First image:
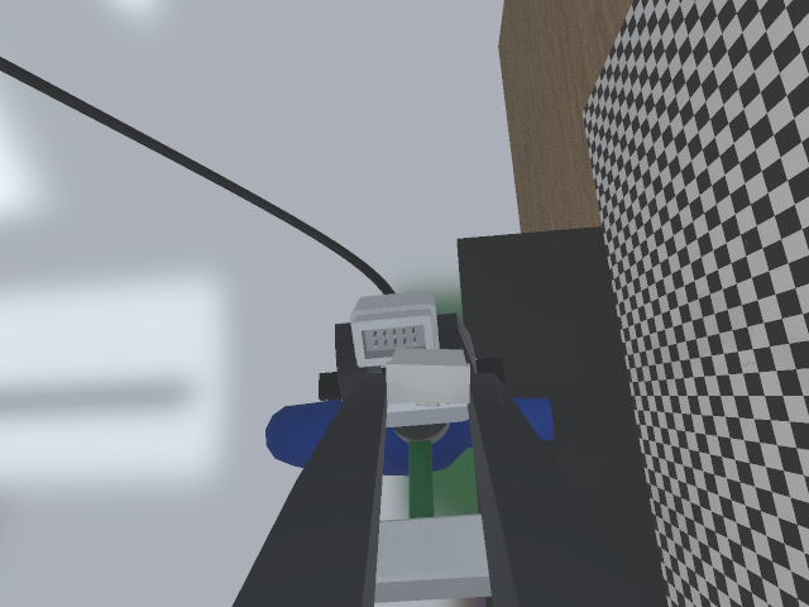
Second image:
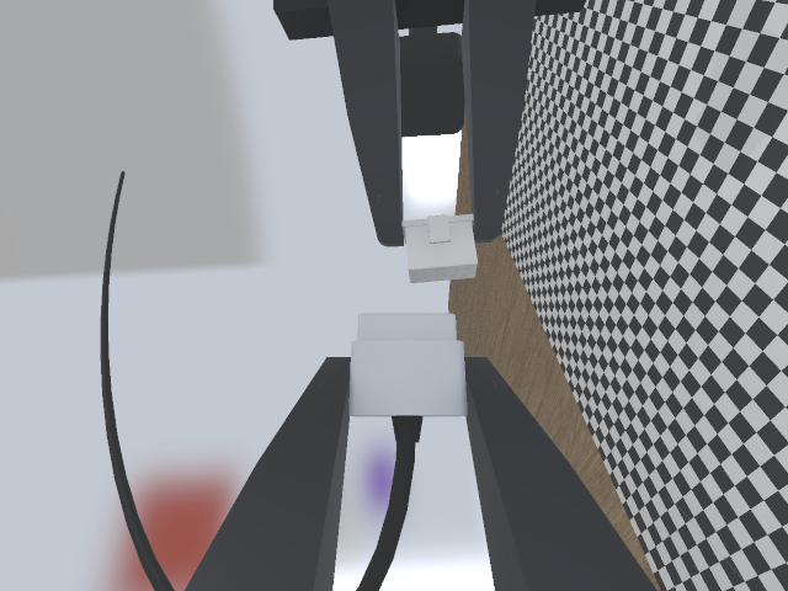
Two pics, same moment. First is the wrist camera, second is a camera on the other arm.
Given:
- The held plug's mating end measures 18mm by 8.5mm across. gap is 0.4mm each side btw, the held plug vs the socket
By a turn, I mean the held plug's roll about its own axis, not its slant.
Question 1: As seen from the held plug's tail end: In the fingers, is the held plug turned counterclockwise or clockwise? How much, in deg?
0 deg

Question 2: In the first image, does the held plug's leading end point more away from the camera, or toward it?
away
